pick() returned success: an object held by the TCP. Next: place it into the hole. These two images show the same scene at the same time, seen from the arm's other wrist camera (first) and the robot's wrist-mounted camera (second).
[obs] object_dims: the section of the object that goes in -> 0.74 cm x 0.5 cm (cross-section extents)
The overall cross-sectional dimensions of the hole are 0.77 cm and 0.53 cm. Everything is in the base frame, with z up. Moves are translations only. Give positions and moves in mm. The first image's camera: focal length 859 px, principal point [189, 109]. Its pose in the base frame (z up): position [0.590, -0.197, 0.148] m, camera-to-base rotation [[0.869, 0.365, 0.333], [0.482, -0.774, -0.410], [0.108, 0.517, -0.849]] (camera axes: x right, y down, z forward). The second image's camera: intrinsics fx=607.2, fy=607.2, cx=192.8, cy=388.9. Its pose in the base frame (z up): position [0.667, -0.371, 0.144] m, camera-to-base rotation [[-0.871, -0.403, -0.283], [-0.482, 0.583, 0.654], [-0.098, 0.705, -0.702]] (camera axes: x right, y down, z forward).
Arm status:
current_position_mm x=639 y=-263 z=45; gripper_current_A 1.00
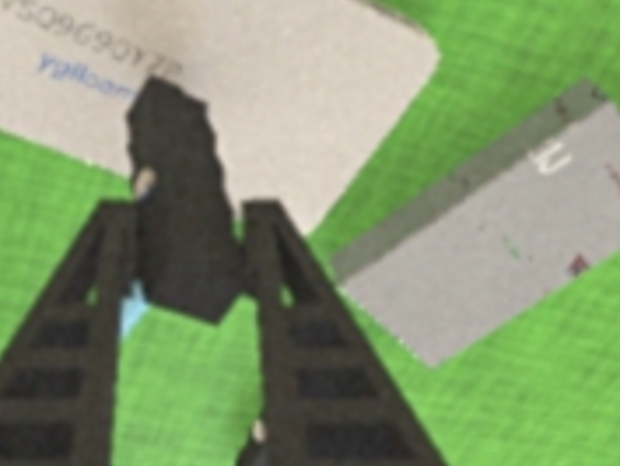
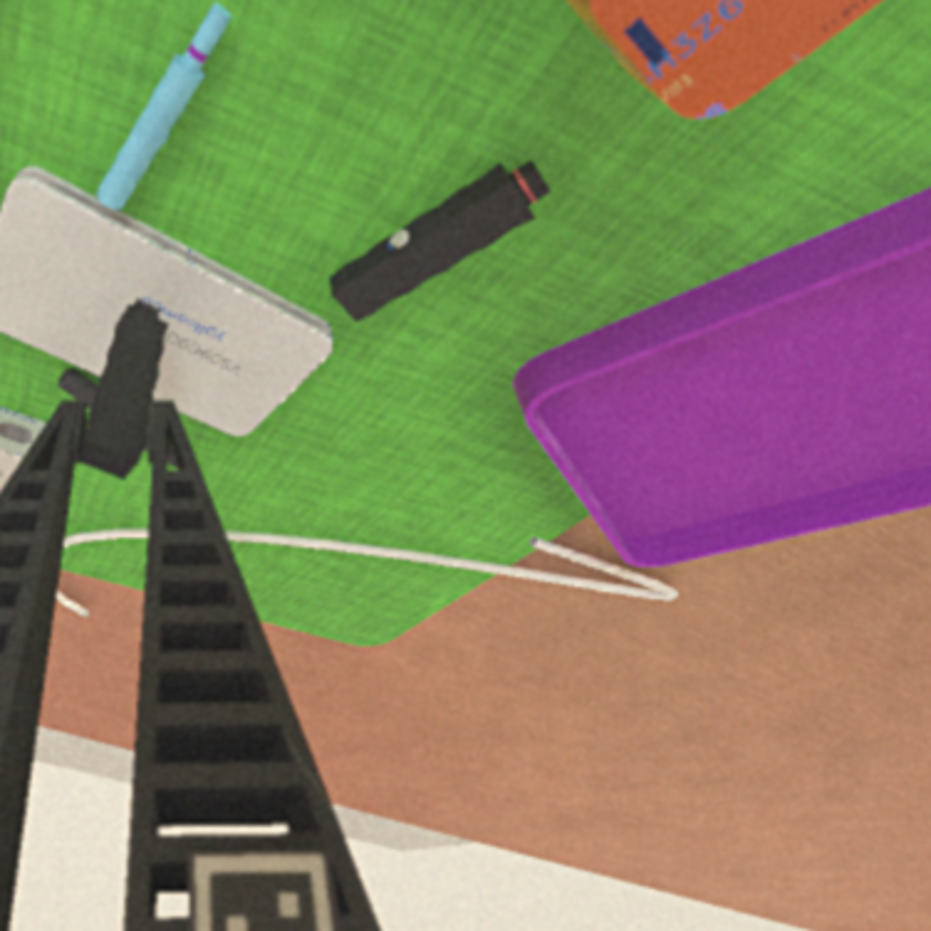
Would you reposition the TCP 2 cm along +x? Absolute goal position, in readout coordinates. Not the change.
x=659 y=-263 z=45

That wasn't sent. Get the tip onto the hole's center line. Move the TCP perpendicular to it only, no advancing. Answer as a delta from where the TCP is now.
x=0 y=0 z=0
